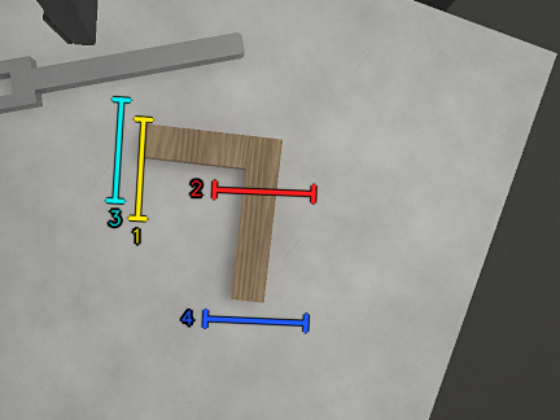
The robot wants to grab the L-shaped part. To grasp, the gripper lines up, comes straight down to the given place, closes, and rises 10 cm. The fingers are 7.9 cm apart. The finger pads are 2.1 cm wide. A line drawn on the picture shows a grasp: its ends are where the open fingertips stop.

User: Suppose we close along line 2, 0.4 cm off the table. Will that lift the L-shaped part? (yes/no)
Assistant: yes
